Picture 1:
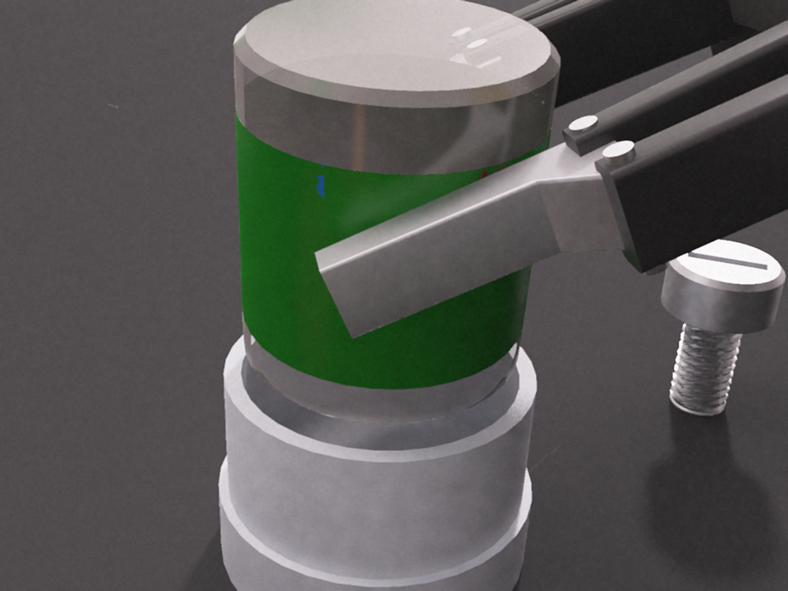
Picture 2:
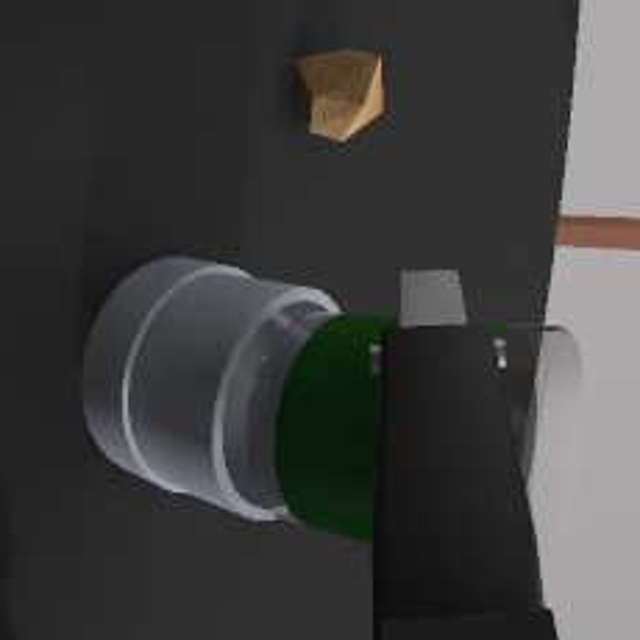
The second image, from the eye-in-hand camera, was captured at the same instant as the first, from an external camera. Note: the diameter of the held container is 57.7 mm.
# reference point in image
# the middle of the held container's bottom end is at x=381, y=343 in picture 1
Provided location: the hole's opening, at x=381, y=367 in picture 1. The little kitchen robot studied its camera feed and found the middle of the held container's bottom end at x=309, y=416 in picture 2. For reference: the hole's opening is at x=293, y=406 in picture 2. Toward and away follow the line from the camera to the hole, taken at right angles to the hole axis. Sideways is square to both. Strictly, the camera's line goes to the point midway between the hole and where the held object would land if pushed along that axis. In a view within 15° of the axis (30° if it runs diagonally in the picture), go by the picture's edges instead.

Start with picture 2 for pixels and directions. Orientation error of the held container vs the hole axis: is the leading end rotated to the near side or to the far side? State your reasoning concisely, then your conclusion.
If it were straight, the held container would be seen about 61° from end-on
It's seen about 57° from end-on
Its tail end leans 61 - 57 = 4° to the near side, so its leading end points to the far side
So: far side

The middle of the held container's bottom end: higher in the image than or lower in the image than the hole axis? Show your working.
Leading end at x=309, y=416, hole at x=293, y=406
Gap along the axis ≈ 4.9 mm
Pushed straight in, it lands at x=294, y=412
Its miss has a component of 5.4 px toward the bottom of the picture
Scale that way ≈ 3.62 px/mm
Offset = 5.4 / 3.62 = 1.5 mm
So: lower

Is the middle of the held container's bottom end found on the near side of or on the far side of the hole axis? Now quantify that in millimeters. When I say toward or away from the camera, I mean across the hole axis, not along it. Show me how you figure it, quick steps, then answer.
Picture 2: leading end at x=309, y=416, hole at x=293, y=406
Picture 1: leading end at x=381, y=343, hole at x=381, y=367
Let g be the gap along the axis, d the offset away from picture 2's camera, and s the offset downward in picture 2
s ≈ 1.5 mm
In picture 2 it looks 4.8 mm out along the axis: 0.86 g + 0.52 d = 4.8
In picture 1 it looks -0.1 mm across the axis (right is positive): -0.8 d + 0.6 s = -0.1
Solving: g = 4.8 mm, d = 1.2 mm
So: far side, 1.2 mm

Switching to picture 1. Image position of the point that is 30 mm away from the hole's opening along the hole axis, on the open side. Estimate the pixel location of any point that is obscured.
x=386, y=238

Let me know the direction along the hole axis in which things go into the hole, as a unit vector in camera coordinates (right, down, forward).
[-0.04, 0.89, 0.46]

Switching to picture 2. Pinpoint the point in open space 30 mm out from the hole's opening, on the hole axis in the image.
x=395, y=432

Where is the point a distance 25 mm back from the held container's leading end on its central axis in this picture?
x=394, y=432

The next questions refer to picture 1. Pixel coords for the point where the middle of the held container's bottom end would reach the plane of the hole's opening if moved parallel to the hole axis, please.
x=380, y=362

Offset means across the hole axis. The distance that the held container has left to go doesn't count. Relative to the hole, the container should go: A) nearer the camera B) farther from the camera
A

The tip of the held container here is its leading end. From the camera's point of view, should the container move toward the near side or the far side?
Toward the near side.
